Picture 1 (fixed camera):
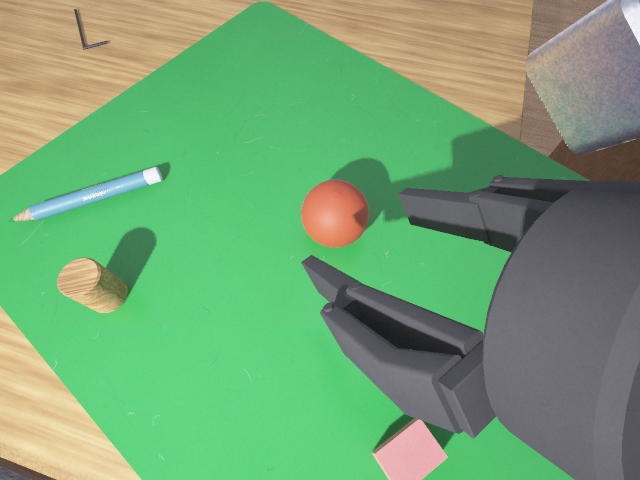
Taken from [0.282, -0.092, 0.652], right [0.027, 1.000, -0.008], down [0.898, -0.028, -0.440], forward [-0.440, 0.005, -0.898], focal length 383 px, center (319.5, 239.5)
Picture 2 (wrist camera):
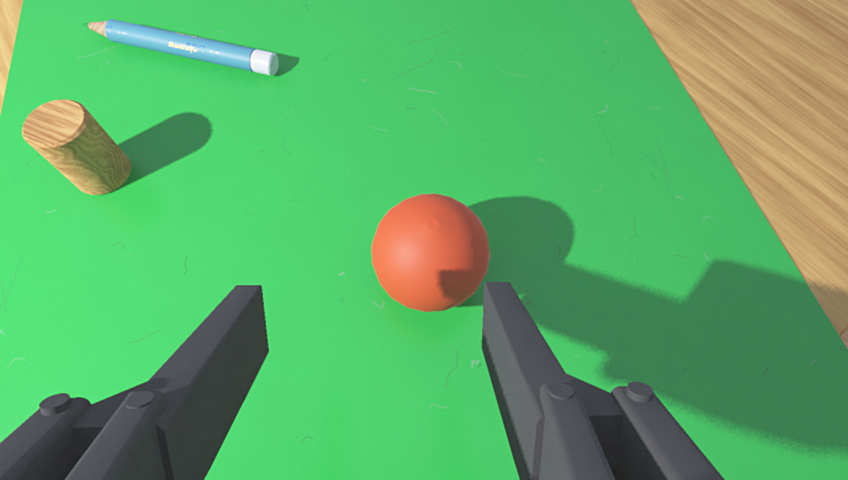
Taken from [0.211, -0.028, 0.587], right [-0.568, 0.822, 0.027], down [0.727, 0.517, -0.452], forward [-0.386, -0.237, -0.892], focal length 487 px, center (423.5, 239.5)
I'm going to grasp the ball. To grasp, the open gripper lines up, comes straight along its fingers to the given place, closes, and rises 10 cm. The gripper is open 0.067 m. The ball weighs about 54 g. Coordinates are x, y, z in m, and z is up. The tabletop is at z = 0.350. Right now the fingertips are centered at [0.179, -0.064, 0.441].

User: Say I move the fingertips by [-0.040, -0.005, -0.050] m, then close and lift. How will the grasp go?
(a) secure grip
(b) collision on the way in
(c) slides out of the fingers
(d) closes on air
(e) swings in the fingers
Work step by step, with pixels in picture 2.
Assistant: Open fingertips: [352, 275] and [506, 273]
Their height above the table: 0.042 m
Way in: clear.
The fingers overlap it by 0.006 m from their tips.
They meet a corner or a slope.
That's too steep for friction to hold.
Answer: c

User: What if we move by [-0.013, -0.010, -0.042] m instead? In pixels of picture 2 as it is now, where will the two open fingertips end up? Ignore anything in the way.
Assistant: [297, 312] and [464, 310]

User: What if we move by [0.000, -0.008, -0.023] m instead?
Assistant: [266, 327] and [456, 324]

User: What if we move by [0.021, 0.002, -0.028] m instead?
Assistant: [247, 397] and [443, 393]

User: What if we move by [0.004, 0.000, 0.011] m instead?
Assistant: [247, 318] and [481, 314]

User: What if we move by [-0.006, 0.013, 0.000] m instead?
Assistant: [310, 329] and [528, 325]

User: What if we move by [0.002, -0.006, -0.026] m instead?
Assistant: [267, 337] and [455, 334]

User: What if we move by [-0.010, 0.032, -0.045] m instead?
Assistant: [376, 381] and [549, 378]
